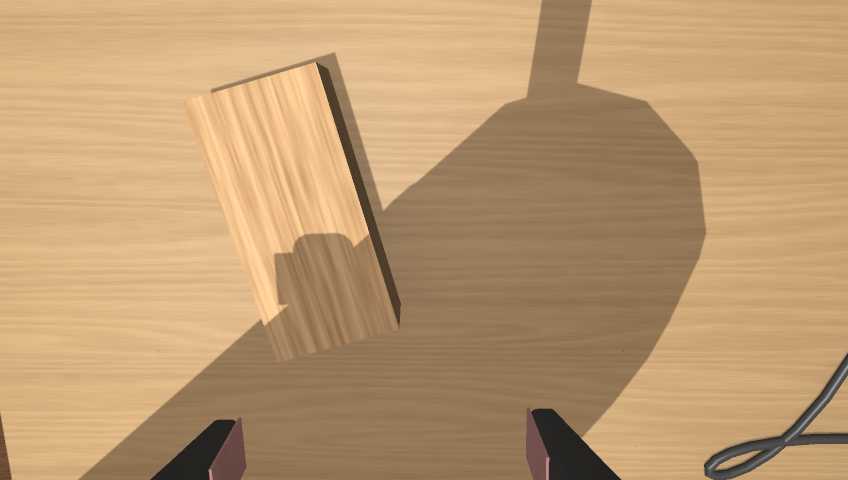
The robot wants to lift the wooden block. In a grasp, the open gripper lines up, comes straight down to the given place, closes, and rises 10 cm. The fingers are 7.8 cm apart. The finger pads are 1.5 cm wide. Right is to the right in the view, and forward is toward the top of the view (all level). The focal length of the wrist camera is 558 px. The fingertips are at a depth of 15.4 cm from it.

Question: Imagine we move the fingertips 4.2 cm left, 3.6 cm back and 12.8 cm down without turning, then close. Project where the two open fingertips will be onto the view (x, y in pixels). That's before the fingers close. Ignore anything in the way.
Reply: [239, 361] and [391, 356]

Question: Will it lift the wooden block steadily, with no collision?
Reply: No.

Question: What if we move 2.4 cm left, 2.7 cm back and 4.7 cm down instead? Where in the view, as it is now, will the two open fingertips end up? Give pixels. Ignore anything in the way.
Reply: [222, 434] and [434, 426]
